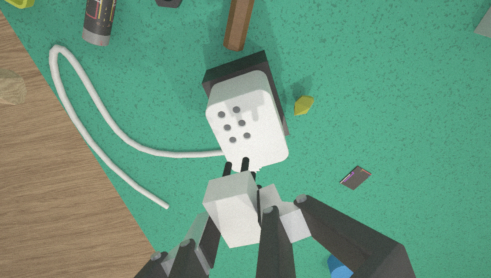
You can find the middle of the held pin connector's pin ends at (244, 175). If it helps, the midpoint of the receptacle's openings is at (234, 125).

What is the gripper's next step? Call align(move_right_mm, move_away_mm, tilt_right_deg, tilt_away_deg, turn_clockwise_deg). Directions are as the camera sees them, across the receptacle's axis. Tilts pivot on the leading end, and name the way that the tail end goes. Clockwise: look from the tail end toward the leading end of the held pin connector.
align(-7.7, -13.8, 5, 1, 2)
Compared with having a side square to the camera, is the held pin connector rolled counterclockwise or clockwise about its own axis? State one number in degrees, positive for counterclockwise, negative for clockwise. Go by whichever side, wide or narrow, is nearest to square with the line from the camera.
27
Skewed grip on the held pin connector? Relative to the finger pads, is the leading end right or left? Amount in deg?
11° right
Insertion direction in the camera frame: [-0.01, -0.54, 0.84]
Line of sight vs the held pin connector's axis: 39°
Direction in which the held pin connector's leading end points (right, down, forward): [0.08, -0.52, 0.85]
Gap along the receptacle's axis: 42.6 mm
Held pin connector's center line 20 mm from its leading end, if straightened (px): (244, 197)
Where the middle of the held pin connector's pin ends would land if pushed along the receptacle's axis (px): (243, 140)
